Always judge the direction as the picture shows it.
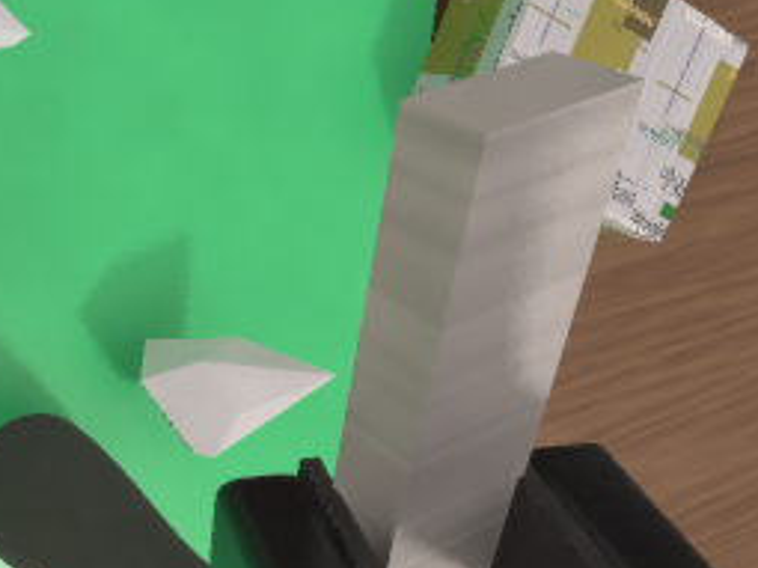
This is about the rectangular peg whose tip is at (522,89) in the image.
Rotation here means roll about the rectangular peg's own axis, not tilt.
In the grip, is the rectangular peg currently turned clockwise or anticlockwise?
anticlockwise
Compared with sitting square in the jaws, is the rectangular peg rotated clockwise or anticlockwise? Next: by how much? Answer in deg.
anticlockwise, 23°
